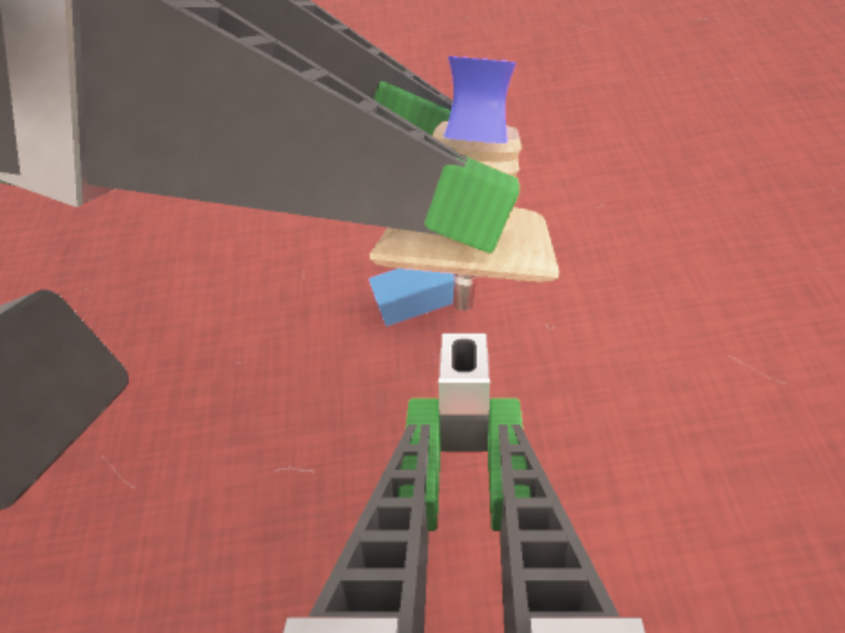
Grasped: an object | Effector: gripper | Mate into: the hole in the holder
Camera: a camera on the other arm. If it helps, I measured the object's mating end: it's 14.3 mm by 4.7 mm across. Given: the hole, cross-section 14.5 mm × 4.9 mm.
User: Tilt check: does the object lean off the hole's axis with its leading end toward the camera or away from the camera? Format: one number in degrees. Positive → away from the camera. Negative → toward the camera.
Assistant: -4
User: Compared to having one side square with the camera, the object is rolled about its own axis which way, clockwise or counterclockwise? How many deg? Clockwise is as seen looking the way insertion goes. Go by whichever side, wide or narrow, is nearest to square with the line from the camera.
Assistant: Clockwise, 1 degree
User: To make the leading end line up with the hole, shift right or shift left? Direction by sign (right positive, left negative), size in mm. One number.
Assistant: 0
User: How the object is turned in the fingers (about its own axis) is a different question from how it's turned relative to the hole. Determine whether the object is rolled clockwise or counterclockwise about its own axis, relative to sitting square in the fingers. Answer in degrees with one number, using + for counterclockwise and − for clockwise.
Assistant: 0
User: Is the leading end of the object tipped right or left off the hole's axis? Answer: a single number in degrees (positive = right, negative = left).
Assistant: -5
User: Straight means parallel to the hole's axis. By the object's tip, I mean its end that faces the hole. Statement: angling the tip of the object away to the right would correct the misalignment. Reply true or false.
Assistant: true
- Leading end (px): [464, 298]
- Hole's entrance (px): [464, 354]
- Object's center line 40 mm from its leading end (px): [480, 102]
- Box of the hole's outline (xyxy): [454, 339, 474, 371]
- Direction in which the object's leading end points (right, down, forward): [-0.08, 0.85, 0.52]
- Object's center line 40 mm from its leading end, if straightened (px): [464, 103]
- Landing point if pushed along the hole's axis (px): [464, 354]
